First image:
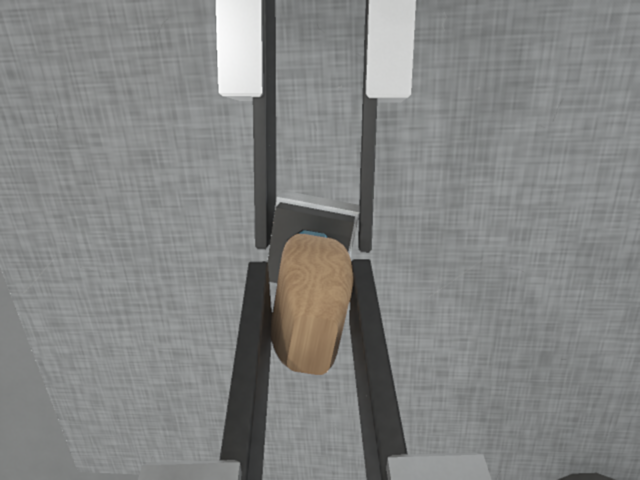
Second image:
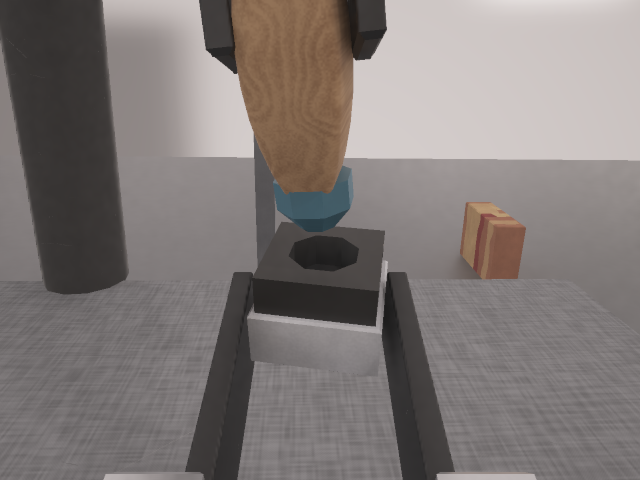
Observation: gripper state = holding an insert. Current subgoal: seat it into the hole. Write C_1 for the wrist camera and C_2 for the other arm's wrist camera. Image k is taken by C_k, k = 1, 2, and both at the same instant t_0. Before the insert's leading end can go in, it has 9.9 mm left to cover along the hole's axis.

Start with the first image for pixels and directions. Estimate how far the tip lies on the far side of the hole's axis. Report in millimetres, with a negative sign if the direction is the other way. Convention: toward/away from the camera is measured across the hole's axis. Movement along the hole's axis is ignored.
-4
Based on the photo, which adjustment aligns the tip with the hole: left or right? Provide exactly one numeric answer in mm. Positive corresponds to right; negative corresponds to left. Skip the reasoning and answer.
0
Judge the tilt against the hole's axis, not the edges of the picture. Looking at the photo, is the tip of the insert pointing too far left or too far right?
It's pointing too far left.
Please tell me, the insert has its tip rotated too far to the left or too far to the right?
Too far to the left.
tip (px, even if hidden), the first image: (309,250)
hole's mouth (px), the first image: (308,252)
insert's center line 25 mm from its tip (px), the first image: (310,278)
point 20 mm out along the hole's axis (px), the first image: (301,271)
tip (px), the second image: (318,224)
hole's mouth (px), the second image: (324,252)
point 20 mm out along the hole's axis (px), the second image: (325,175)
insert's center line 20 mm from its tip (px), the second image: (308,138)
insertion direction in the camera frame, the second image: [-0.01, 0.87, 0.49]
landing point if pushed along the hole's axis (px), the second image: (317,261)
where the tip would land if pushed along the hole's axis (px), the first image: (312,241)
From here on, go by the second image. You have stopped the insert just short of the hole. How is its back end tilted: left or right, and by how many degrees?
Left, 7°
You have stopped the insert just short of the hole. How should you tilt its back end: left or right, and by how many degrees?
Right, 7°
